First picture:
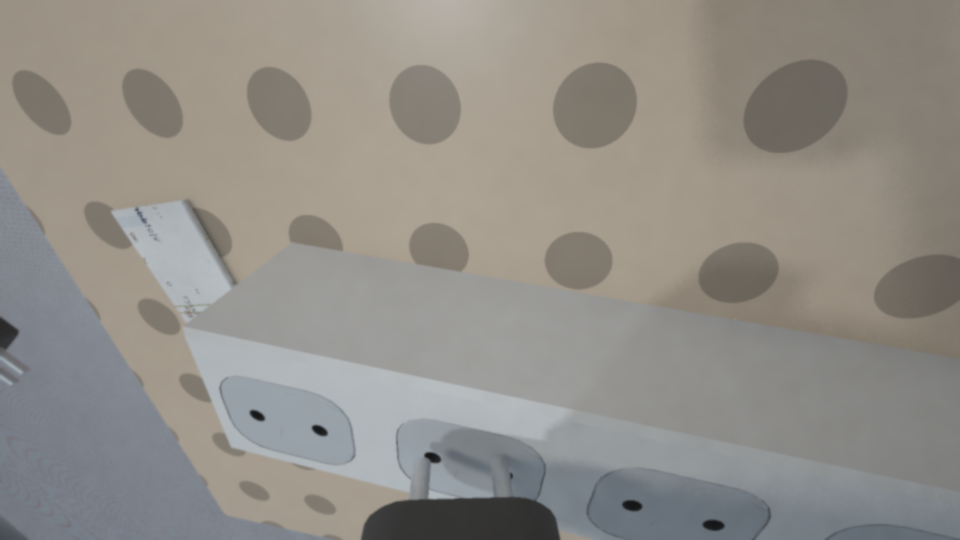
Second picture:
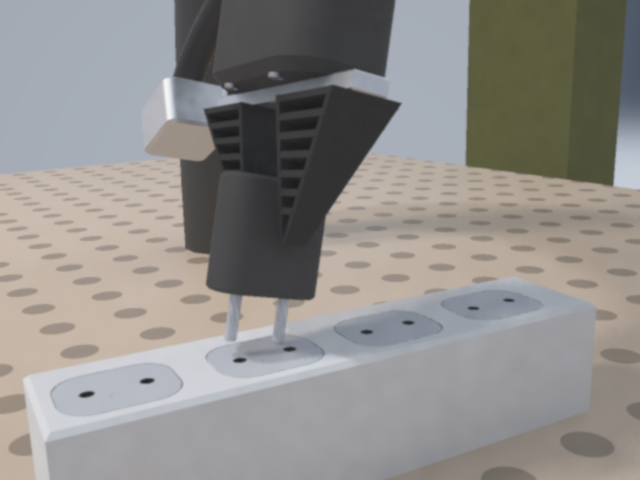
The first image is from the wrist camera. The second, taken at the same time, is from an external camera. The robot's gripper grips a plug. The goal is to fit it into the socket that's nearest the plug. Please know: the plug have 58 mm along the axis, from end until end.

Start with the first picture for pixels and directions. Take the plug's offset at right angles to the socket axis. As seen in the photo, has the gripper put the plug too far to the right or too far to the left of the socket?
It has put it too far to the left.
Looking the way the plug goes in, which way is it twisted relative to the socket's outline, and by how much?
Counterclockwise, 3°
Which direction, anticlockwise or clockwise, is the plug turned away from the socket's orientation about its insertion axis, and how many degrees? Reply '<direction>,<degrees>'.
anticlockwise,3
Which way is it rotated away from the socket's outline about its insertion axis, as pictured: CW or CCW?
CCW
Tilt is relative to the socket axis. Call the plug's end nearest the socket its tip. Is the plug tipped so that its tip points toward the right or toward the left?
Its tip points toward the left.
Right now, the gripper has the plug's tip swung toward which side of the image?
Left
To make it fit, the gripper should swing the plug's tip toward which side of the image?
Right
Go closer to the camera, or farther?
Farther.
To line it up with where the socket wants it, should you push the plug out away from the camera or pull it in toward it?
Push out
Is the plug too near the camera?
Yes
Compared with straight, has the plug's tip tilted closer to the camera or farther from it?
Farther from the camera.
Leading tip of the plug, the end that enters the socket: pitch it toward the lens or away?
Toward the lens
